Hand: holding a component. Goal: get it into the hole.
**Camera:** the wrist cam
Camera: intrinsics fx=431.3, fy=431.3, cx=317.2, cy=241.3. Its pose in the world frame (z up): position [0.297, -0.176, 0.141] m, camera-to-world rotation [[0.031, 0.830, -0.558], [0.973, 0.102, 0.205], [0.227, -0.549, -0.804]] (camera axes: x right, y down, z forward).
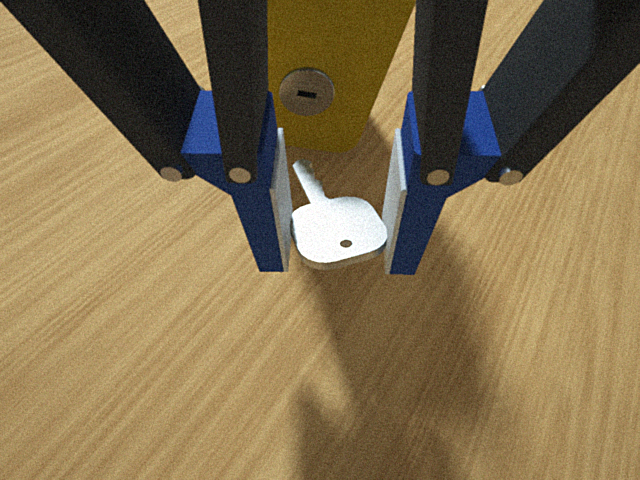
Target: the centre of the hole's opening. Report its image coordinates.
(306, 94)
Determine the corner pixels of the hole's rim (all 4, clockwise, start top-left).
(298, 89), (317, 93), (315, 98), (296, 95)
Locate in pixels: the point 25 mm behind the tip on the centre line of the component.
(320, 199)
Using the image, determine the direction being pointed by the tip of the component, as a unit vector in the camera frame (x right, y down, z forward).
[-0.29, -0.63, 0.72]
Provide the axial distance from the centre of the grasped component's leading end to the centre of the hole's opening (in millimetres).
38.3
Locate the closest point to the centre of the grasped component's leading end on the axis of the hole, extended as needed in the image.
(308, 159)
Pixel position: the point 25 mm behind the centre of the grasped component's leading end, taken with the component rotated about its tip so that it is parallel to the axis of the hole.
(301, 214)
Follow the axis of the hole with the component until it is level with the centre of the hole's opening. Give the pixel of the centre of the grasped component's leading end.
(299, 96)
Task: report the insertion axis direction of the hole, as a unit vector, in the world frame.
[-1.00, 0.00, 0.00]
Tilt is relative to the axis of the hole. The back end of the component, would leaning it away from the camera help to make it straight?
Yes
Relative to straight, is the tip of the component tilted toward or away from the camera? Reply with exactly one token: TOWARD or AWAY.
AWAY
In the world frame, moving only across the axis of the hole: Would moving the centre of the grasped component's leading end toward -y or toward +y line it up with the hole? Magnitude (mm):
2.7 mm +y
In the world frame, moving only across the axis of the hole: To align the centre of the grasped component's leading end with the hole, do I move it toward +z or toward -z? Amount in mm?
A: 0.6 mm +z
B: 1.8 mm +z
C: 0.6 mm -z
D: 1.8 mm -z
B
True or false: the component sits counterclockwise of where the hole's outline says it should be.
True.
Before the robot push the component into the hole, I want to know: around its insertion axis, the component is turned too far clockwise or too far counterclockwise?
Too far counterclockwise
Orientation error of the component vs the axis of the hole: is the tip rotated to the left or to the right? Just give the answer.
left
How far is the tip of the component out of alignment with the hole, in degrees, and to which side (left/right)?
15 degrees, left
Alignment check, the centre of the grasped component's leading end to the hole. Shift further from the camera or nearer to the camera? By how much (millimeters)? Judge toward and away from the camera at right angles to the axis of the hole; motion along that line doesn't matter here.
1.2 mm nearer
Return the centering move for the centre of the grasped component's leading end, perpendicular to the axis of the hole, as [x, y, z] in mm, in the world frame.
[0.0, 2.7, 1.8]
